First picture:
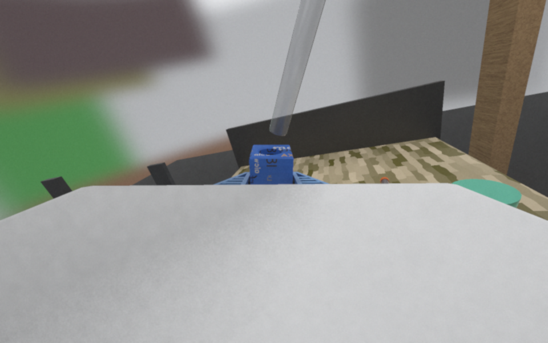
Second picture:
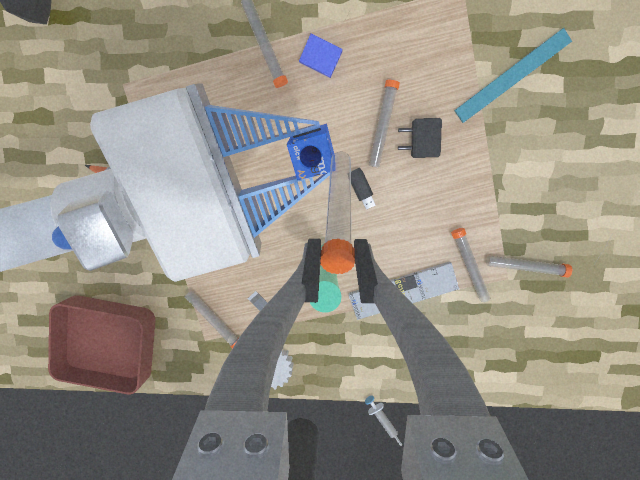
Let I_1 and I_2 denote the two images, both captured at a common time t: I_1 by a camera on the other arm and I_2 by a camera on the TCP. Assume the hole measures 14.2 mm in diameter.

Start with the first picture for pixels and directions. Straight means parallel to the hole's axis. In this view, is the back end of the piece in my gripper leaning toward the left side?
No

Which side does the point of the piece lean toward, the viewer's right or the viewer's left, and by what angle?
The viewer's left, 14°

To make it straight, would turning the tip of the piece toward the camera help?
Yes

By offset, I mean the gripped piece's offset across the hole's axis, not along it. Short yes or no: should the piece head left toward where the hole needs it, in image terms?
Yes

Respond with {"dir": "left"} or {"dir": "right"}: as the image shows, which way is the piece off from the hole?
{"dir": "right"}

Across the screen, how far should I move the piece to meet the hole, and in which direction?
4.7 mm to the left

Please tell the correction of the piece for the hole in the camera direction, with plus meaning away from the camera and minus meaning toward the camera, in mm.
-18.6 mm

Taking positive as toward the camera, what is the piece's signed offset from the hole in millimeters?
-18.6 mm
